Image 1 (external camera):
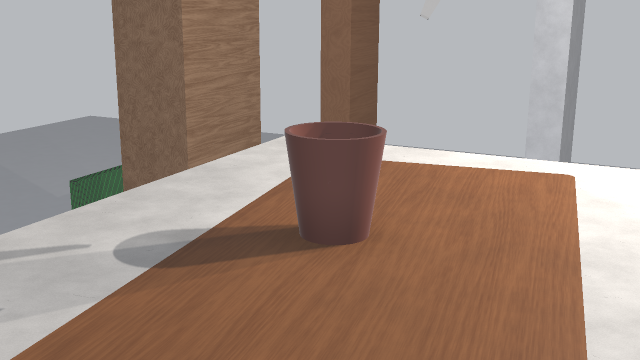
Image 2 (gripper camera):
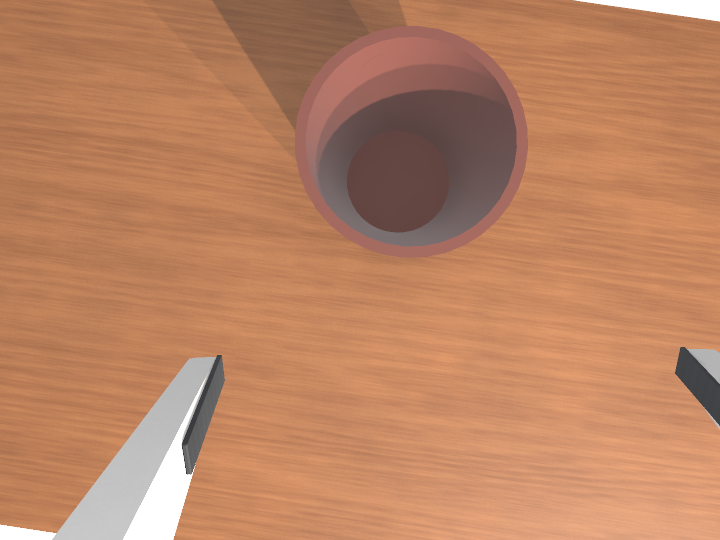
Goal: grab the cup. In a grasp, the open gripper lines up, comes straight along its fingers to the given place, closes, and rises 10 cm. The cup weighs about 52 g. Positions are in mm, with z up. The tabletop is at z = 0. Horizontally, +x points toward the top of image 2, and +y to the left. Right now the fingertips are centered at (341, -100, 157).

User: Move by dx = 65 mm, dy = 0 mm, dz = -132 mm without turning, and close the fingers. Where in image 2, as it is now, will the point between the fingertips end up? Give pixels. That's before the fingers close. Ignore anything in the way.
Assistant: (403, 158)

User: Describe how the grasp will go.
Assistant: It's held firmly, and lifts cleanly.
